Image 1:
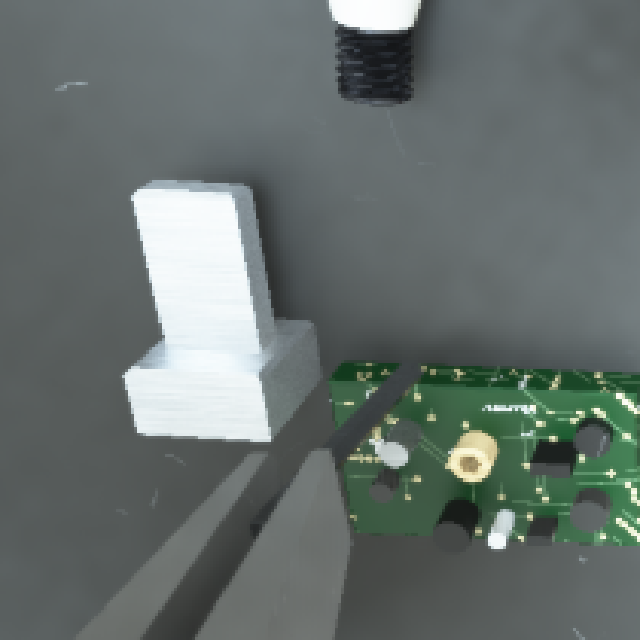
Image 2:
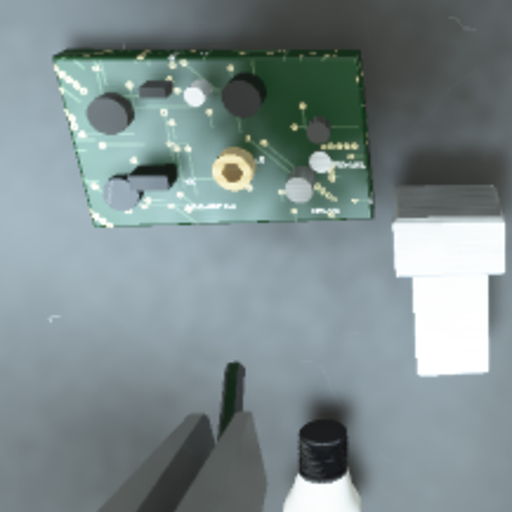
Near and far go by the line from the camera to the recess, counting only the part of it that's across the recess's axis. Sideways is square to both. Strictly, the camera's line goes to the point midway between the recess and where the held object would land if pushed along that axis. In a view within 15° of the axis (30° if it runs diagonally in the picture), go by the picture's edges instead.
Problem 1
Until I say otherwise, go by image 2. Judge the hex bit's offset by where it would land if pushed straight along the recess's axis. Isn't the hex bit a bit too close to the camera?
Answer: No

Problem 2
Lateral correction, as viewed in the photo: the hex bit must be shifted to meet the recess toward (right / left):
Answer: Left

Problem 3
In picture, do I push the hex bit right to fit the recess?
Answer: No

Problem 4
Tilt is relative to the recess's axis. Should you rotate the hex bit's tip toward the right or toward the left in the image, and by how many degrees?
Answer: Toward the right, 6°

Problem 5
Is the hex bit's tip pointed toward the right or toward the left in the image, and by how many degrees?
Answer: Toward the left, 6°
